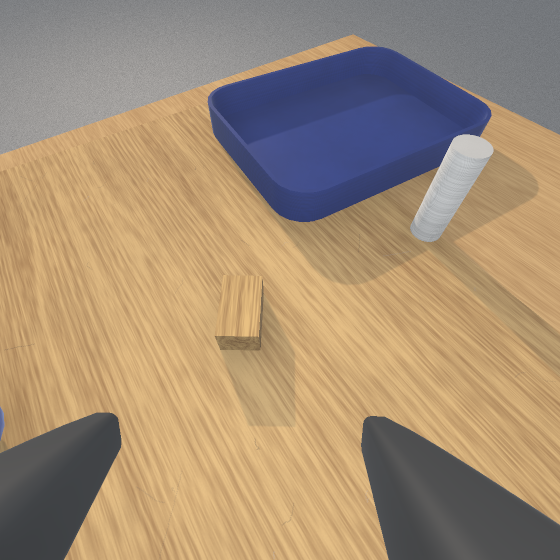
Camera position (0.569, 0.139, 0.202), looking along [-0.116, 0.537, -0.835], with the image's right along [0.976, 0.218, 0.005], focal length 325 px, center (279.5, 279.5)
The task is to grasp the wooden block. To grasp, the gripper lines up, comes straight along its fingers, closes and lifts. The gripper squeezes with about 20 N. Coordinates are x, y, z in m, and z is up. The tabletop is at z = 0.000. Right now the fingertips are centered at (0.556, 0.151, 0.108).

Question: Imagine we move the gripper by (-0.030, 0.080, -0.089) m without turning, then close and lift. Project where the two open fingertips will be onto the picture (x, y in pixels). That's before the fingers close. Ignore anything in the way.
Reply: (193, 308) and (294, 309)

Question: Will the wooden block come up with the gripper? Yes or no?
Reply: Yes

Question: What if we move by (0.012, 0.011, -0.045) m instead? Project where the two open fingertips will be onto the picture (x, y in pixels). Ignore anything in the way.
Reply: (208, 427) and (370, 429)

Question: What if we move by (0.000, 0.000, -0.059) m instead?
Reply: (177, 453) and (331, 455)
